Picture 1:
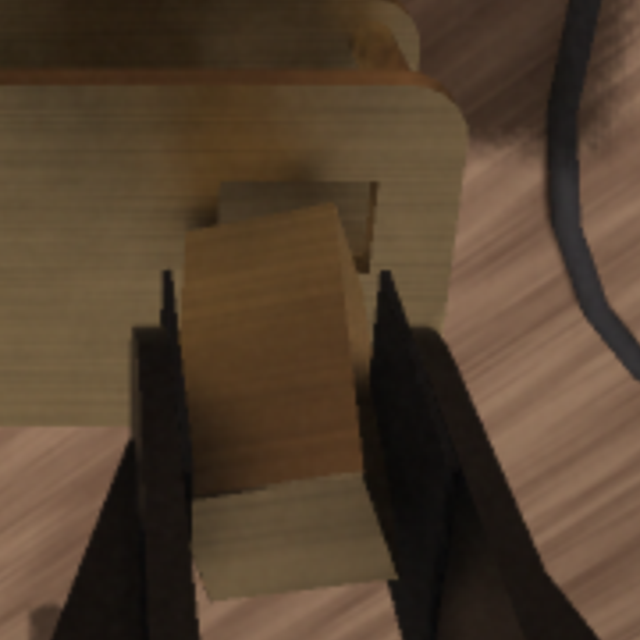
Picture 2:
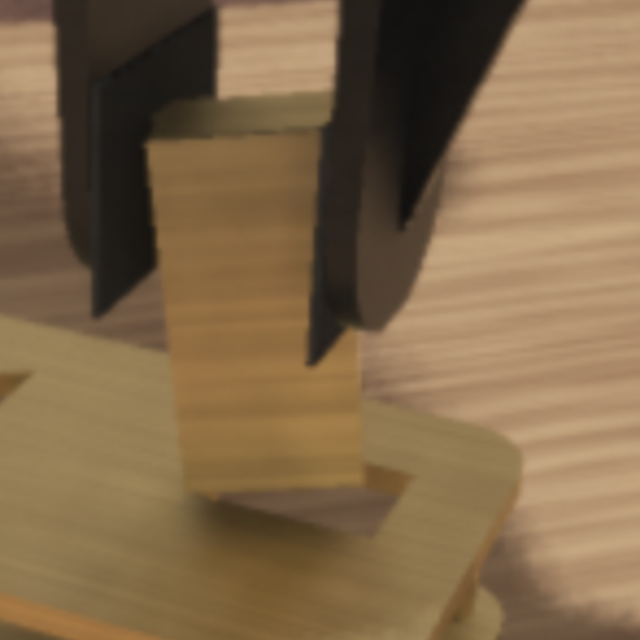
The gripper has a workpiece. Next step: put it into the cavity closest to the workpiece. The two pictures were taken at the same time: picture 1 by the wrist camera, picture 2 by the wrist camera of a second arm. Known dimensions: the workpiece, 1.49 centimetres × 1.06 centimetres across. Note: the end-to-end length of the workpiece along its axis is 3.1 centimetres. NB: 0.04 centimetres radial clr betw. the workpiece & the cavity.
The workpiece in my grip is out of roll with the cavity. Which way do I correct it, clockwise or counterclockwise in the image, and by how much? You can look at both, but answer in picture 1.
Clockwise, by 20°.
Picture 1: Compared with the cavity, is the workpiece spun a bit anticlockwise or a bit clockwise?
anticlockwise
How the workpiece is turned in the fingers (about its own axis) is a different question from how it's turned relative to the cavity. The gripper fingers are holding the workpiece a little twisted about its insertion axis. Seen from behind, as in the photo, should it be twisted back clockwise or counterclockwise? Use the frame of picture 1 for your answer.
Clockwise
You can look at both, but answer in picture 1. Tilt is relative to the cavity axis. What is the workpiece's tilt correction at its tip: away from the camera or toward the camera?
The tip needs 3° toward the camera.
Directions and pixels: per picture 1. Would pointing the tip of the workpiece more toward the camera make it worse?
No
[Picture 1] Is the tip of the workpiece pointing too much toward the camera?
No
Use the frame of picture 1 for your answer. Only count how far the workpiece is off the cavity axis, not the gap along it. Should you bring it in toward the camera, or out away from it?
In toward the camera
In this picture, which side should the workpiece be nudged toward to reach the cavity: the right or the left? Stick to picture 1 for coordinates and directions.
It should be nudged toward the right.
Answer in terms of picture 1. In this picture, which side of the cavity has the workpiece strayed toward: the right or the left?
It has strayed toward the left.
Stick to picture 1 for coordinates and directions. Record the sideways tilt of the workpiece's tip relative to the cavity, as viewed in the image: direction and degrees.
Right, 7°
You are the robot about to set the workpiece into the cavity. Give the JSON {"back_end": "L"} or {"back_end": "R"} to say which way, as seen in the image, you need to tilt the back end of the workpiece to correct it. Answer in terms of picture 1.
{"back_end": "R"}
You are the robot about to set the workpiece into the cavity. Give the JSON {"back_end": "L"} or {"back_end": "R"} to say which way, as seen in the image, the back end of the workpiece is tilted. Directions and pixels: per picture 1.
{"back_end": "L"}
